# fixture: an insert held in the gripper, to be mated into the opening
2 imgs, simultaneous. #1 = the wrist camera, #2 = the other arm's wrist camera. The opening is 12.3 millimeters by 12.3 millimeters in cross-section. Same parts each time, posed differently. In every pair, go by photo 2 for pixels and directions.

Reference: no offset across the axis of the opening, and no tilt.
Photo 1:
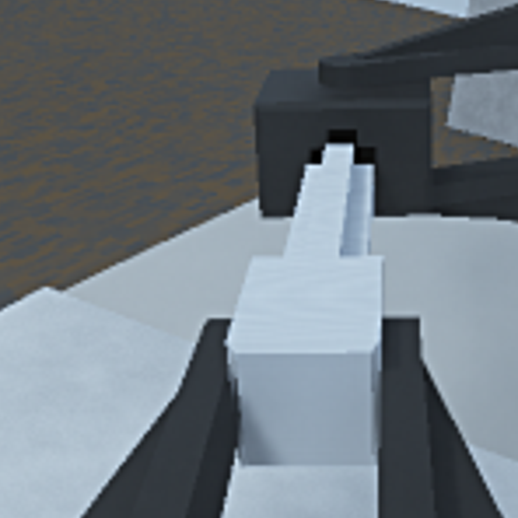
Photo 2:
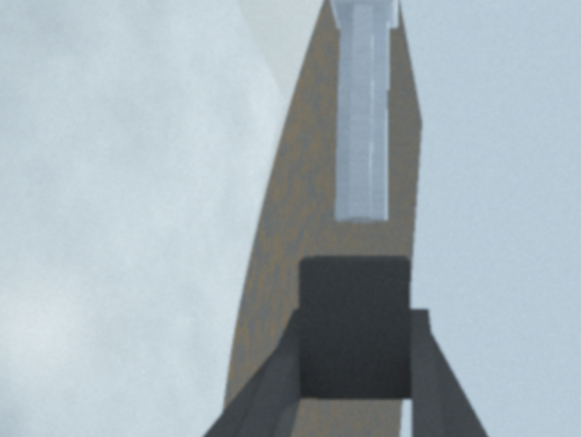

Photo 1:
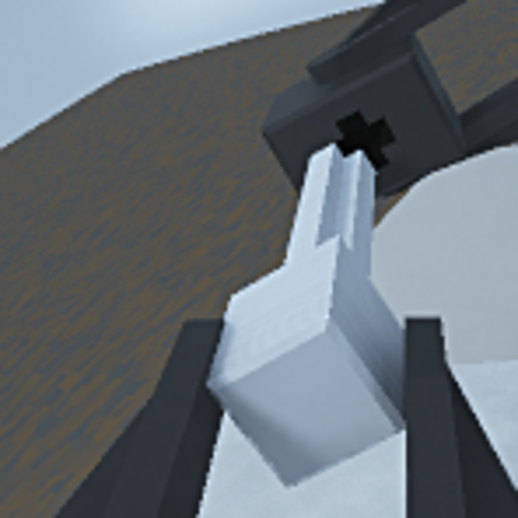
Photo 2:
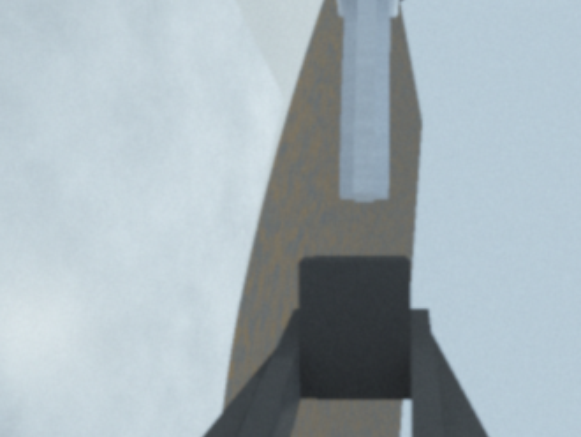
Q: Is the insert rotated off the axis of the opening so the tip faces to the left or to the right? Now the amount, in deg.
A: 0.0°
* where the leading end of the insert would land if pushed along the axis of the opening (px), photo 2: (363, 260)

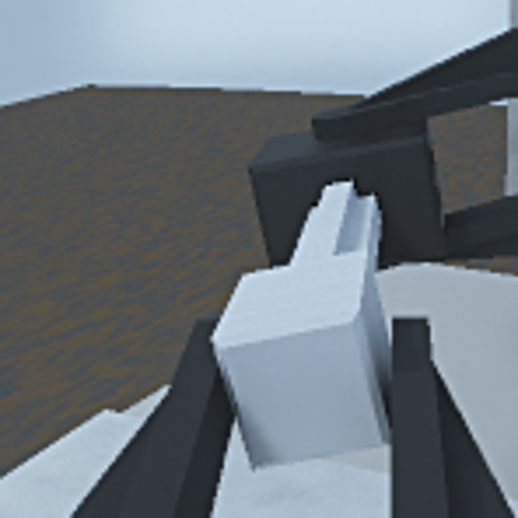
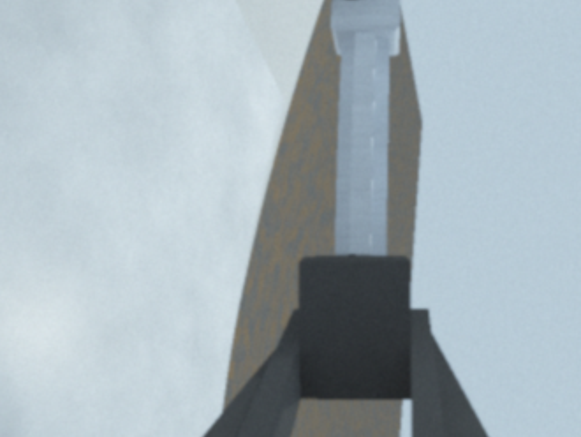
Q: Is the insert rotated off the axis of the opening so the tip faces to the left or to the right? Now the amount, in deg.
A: 0.6° left
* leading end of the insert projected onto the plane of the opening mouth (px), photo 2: (361, 259)
